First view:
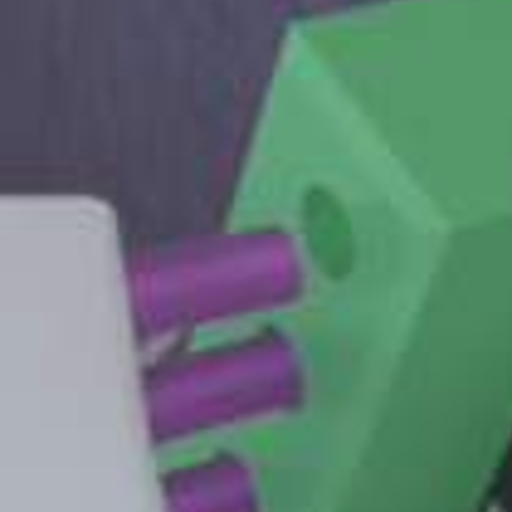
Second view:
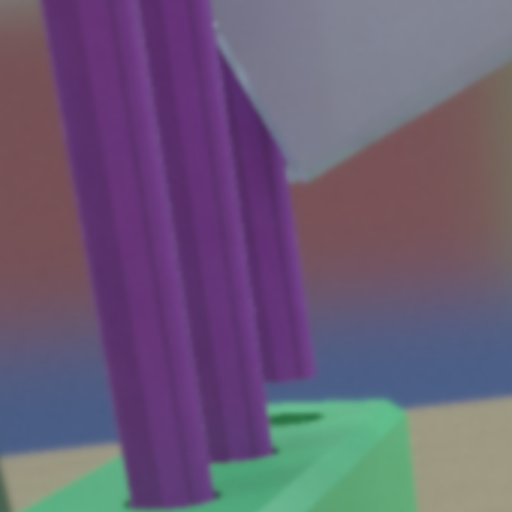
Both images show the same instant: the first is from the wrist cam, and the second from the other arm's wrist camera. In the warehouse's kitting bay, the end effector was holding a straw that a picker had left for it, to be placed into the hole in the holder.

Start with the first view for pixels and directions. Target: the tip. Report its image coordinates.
(281, 263)
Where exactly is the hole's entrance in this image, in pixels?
(327, 232)
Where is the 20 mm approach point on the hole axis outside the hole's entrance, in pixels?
(94, 294)
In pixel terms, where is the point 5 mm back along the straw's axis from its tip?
(224, 277)
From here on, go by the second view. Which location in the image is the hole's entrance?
(286, 418)
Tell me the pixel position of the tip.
(283, 377)
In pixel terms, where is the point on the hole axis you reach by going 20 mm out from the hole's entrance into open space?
(256, 192)
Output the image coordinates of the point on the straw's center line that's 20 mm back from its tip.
(246, 143)
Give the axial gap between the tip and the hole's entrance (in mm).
4.0 mm
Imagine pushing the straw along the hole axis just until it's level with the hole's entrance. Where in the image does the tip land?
(288, 421)
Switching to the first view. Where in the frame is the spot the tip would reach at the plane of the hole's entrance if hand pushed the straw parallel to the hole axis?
(326, 251)
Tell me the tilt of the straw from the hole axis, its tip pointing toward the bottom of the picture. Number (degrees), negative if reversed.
+2
